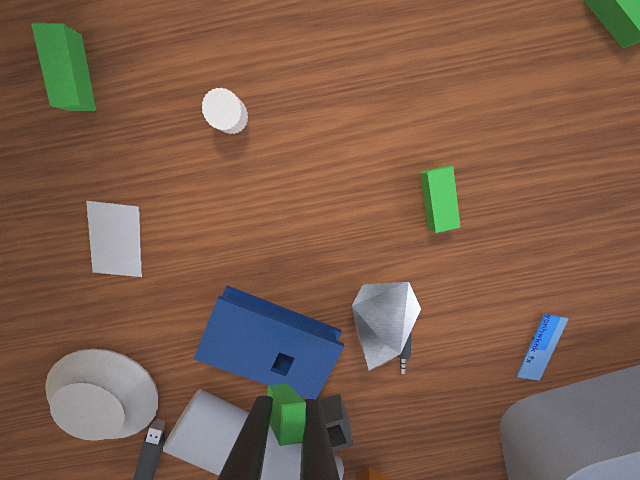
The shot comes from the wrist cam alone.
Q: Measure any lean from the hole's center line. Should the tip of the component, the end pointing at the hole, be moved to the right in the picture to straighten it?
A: Yes

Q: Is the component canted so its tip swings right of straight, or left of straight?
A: Left

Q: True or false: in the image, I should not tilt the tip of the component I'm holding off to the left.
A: True

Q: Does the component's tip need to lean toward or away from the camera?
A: It needs to lean toward the camera.

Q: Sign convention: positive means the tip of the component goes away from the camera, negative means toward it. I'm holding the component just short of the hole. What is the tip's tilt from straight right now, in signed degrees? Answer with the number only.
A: 32

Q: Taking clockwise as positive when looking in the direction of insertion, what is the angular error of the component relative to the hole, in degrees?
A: -18°
